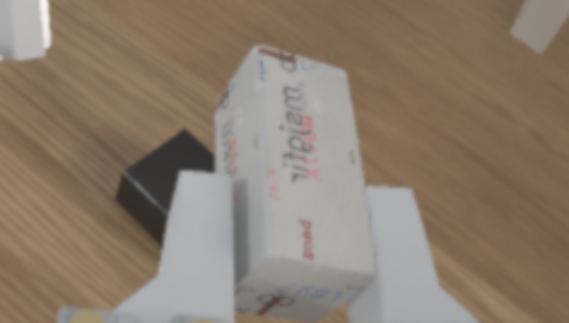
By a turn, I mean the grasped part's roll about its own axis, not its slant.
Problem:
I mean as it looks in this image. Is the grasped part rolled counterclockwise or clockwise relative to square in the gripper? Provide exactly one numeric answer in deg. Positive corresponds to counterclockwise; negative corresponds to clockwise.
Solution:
-14
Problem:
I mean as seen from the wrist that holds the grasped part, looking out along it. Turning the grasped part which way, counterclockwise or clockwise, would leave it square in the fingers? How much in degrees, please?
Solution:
14° counterclockwise
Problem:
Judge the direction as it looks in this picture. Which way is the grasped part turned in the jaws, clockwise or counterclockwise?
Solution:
clockwise
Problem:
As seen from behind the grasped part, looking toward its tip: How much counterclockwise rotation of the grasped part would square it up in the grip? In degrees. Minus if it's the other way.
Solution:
14
